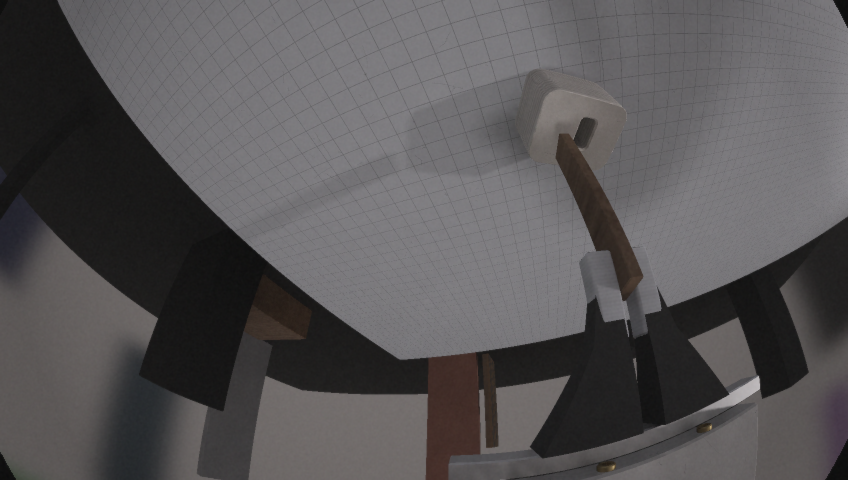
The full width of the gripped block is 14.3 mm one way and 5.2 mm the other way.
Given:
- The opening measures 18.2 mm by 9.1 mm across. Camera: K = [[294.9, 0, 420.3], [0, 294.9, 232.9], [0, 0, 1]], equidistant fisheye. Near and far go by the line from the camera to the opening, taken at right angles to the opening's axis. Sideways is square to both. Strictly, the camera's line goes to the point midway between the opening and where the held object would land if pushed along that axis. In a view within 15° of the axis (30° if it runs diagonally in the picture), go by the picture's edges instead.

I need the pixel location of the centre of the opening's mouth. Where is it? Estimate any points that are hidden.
[584, 134]
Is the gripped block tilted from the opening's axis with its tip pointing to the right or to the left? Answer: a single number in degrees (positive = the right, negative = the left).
+1
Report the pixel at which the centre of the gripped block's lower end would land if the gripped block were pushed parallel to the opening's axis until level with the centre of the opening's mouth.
[555, 135]
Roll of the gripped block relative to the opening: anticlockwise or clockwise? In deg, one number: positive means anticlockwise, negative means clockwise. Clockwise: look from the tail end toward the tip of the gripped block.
+11
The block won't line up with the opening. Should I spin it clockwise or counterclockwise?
Spin it 11° clockwise.
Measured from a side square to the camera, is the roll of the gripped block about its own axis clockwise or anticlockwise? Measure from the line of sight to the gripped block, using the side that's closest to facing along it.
clockwise
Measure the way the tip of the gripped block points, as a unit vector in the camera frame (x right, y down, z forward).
[0.05, -0.75, 0.66]
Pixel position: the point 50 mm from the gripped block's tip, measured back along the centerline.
[601, 223]
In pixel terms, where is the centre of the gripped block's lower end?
[561, 145]
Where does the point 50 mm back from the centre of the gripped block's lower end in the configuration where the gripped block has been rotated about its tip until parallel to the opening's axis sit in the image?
[603, 223]
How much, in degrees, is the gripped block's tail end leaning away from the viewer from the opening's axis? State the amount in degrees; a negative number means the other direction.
-1
